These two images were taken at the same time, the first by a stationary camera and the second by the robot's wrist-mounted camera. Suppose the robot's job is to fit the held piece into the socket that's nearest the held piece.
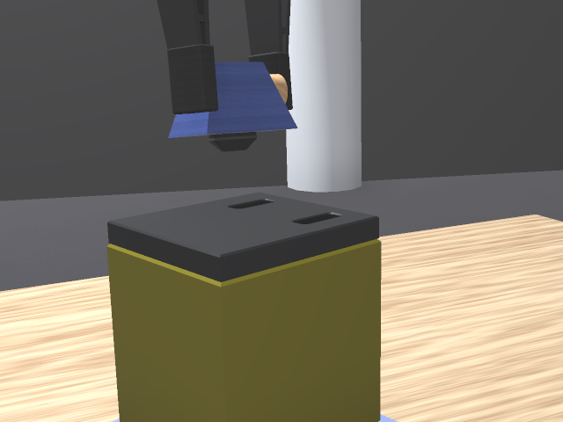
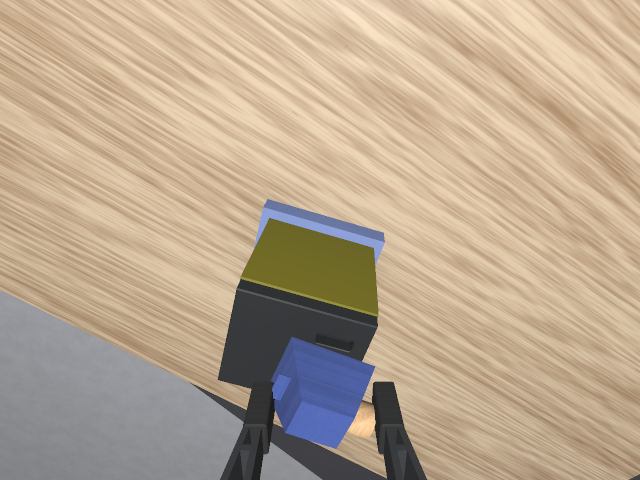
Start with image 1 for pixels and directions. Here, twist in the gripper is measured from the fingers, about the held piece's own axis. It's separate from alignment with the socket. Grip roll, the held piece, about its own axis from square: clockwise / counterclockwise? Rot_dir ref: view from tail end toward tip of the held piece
clockwise

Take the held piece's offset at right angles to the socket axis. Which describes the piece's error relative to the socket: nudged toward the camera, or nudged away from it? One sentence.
It's nudged toward the camera.

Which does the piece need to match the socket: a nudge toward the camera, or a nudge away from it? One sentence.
It needs a nudge away from the camera.

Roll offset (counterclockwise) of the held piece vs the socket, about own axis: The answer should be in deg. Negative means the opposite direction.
-7

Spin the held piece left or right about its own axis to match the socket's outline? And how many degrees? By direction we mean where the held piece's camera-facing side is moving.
right, 7°

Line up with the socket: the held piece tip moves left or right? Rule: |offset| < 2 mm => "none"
right

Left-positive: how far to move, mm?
-5.2 mm

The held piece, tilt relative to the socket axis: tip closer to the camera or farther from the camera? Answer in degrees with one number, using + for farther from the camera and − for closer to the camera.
-8
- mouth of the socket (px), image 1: [252, 203]
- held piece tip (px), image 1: [233, 150]
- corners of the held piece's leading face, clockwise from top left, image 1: [220, 151], [242, 150], [247, 149], [225, 151]
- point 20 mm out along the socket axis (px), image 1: [250, 142]
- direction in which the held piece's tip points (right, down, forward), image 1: [0.07, 0.99, 0.09]
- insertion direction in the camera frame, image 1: [0.02, 0.98, 0.22]
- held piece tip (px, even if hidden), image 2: [320, 367]
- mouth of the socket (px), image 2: [334, 342]
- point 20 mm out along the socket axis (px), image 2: [331, 379]
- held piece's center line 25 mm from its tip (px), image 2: [319, 420]
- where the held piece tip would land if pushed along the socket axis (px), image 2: [323, 335]
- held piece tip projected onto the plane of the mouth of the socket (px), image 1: [235, 205]
